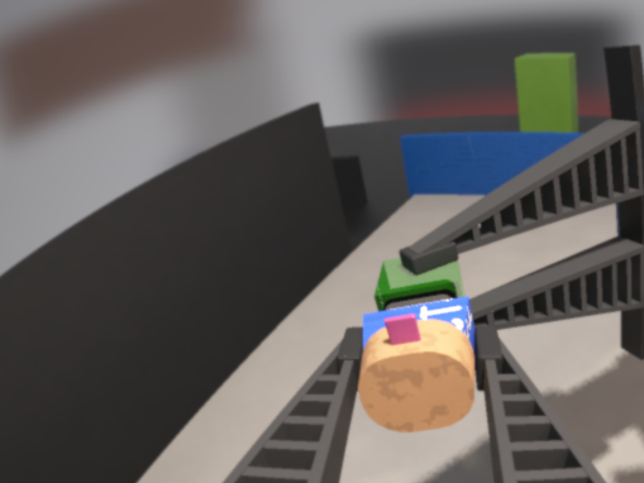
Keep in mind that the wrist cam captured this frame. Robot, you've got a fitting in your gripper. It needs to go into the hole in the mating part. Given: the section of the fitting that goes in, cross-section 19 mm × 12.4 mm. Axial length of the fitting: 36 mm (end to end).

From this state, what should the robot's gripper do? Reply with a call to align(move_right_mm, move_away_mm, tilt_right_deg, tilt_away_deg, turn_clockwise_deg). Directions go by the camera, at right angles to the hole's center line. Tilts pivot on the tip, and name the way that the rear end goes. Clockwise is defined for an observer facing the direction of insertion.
align(0.3, -0.2, 0, 0, 0)
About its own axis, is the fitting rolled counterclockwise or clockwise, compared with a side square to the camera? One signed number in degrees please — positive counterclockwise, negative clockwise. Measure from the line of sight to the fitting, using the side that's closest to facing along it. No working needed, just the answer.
15
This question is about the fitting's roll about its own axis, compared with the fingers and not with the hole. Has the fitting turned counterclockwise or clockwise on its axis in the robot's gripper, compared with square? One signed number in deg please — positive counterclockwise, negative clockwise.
11
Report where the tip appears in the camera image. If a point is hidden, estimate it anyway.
[421, 316]
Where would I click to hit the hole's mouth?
[422, 316]
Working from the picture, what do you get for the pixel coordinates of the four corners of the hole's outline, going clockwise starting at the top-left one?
[380, 300], [454, 287], [463, 331], [393, 343]
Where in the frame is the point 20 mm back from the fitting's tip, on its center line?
[418, 355]
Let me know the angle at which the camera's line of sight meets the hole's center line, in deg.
29
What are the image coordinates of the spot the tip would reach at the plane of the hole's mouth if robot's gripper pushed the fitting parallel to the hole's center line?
[421, 316]
